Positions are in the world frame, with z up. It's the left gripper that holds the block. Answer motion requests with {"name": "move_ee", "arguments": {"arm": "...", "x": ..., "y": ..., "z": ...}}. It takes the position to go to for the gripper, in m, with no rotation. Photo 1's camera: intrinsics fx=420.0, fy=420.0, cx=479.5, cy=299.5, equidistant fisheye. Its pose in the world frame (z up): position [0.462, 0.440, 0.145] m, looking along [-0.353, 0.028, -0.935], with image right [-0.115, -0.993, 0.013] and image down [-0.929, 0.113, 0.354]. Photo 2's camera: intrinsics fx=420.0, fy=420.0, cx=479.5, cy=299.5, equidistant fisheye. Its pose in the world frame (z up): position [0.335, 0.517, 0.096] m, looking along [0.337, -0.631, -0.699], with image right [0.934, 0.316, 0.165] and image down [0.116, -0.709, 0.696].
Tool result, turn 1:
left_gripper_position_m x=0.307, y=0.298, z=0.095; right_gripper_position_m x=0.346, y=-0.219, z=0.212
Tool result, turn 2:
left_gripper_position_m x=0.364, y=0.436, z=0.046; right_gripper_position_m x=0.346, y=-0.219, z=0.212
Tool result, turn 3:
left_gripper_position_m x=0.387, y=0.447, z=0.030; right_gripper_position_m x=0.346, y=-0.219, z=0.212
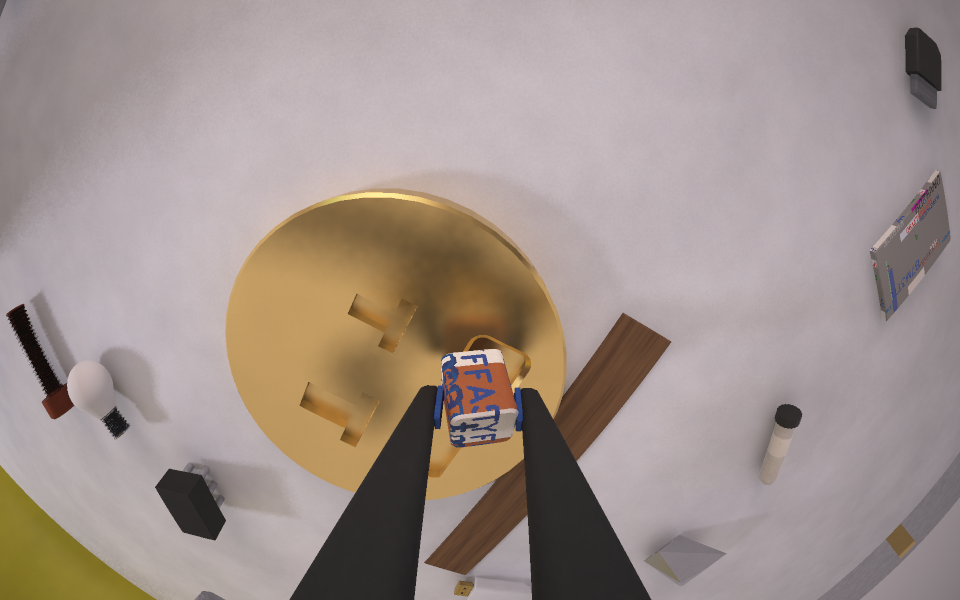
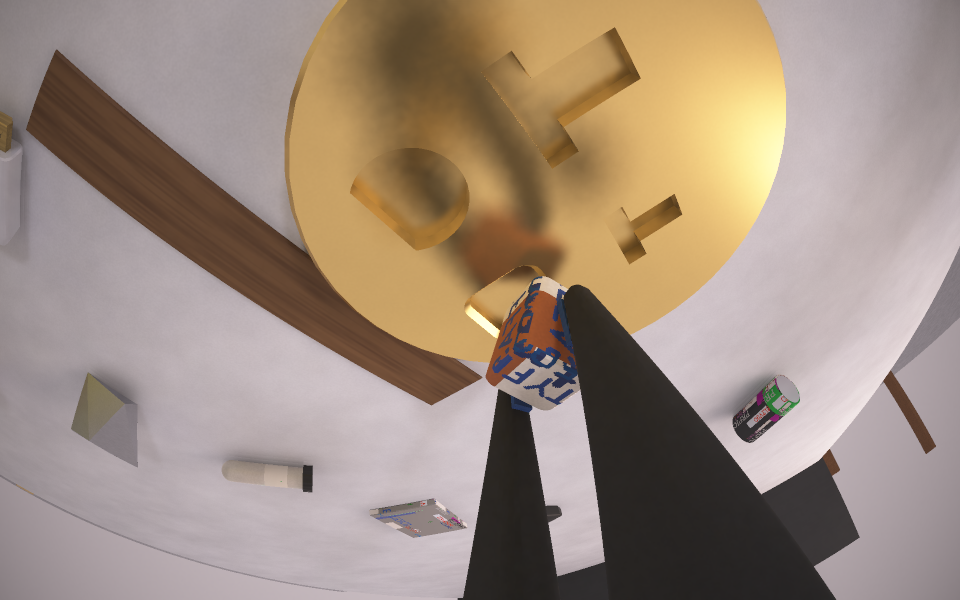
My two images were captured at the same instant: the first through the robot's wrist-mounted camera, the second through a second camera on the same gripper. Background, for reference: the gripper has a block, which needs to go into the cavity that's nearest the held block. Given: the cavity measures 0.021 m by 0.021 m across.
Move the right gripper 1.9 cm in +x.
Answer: {"name": "move_ee", "arguments": {"arm": "right", "x": 0.365, "y": -0.219, "z": 0.212}}
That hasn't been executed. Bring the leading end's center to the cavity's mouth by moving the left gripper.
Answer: {"name": "move_ee", "arguments": {"arm": "left", "x": 0.381, "y": 0.441, "z": 0.023}}
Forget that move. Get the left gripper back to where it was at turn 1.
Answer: {"name": "move_ee", "arguments": {"arm": "left", "x": 0.307, "y": 0.298, "z": 0.095}}
